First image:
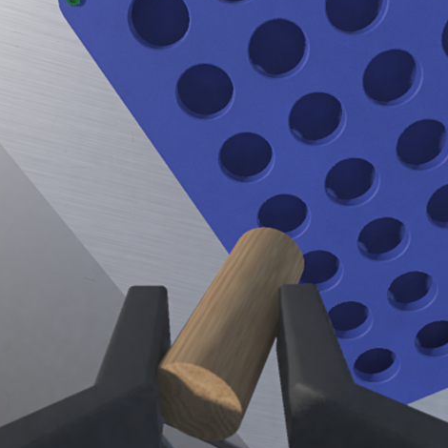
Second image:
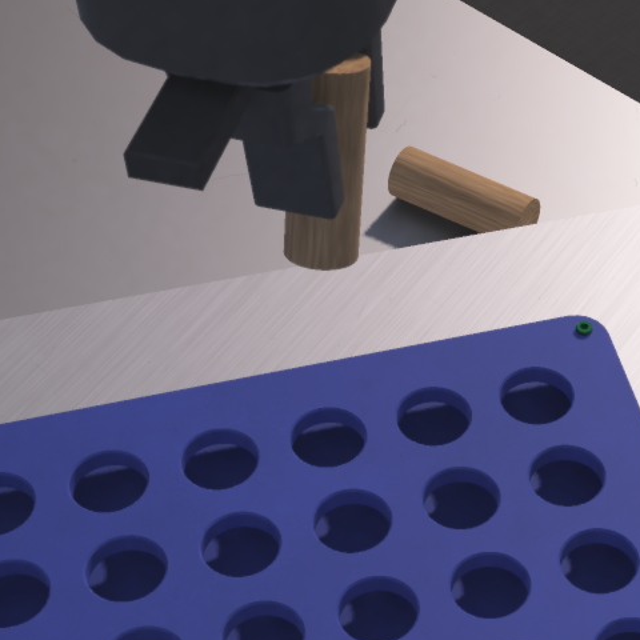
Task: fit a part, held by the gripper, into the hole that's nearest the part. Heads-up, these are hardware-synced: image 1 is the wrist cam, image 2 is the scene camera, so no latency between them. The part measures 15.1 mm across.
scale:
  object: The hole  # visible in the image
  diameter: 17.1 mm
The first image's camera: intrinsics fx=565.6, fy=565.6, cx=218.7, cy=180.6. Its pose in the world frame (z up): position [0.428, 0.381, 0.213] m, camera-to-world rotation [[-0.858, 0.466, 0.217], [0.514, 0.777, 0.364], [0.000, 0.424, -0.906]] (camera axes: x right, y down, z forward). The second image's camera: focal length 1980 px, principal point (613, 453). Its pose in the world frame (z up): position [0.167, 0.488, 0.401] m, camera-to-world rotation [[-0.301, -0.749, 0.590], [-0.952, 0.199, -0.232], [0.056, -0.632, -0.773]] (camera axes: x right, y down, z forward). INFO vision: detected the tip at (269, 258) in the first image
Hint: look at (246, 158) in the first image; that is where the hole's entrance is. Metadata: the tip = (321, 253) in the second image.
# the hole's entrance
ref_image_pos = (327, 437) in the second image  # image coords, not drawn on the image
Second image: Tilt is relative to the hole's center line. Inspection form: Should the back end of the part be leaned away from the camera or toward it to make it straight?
The back end should be leaned 19° toward the camera.
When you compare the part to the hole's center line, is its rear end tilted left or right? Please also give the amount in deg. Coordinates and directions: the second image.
Right, 7 degrees
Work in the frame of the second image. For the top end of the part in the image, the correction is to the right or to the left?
left
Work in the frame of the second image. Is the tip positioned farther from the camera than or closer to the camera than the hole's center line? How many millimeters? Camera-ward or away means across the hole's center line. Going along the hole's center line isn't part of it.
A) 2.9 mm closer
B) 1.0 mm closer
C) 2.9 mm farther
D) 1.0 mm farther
A
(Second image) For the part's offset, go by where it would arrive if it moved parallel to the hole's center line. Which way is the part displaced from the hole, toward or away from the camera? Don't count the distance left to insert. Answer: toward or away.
toward
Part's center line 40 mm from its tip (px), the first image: (198, 395)
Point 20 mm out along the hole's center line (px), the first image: (249, 186)
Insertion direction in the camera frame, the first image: [0.00, -0.42, 0.91]
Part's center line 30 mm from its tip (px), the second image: (328, 115)
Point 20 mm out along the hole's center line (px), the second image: (322, 379)
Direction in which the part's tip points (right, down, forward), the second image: [-0.12, 0.85, 0.51]
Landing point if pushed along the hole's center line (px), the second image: (336, 446)
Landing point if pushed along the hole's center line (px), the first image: (253, 150)
